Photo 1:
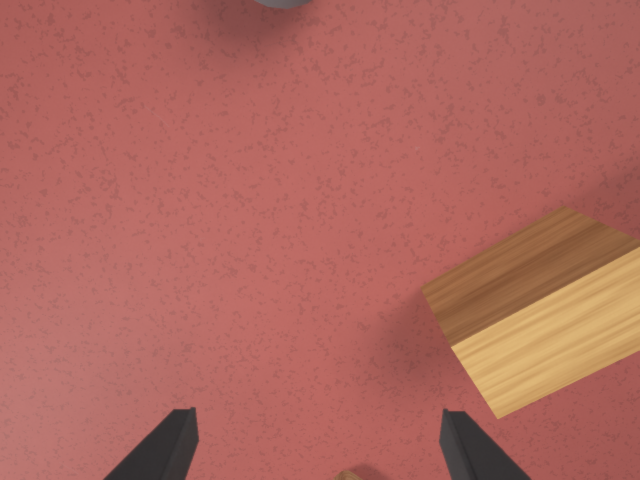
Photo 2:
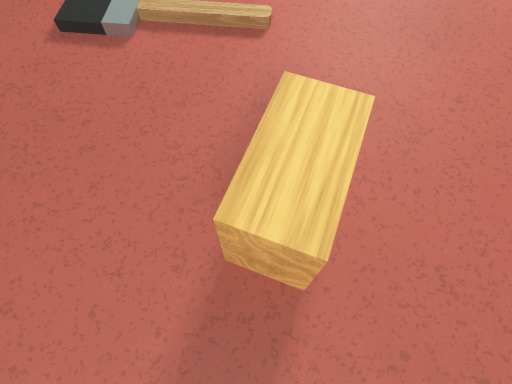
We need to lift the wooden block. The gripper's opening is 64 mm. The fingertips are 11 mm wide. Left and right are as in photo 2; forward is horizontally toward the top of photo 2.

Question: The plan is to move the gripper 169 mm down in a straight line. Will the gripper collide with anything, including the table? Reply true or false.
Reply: true
